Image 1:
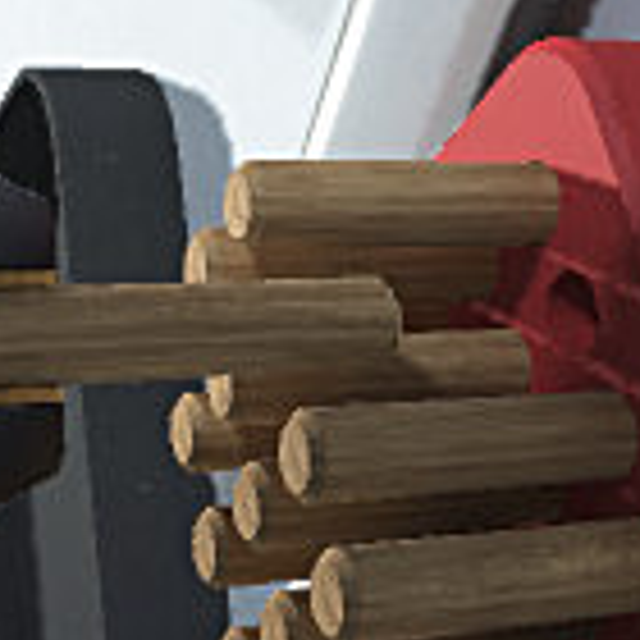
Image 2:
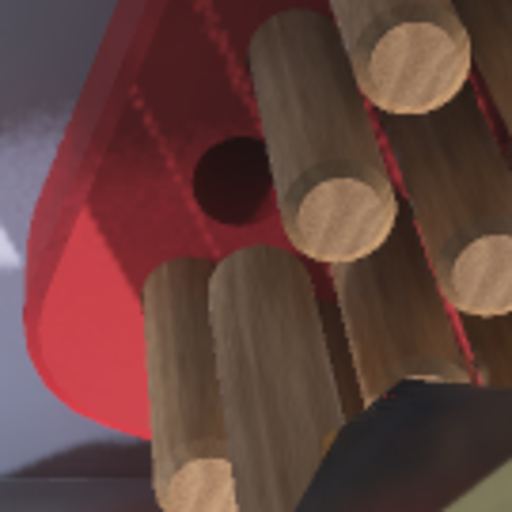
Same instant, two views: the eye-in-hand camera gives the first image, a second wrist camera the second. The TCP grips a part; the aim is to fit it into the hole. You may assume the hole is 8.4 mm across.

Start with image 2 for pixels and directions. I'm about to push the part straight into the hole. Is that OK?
Yes. It's lined up and straight, so guide it straight in.
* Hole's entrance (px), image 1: x=570, y=315
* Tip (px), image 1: x=385, y=321
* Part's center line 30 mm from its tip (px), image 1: x=56, y=335
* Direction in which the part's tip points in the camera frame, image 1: [0.93, -0.05, 0.36]
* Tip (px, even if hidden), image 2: x=258, y=286
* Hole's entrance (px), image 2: x=241, y=182
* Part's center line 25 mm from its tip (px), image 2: x=290, y=457
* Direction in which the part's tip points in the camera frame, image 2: [-0.09, -0.50, 0.86]
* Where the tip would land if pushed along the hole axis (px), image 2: x=240, y=182
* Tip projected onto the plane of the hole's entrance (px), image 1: x=570, y=314
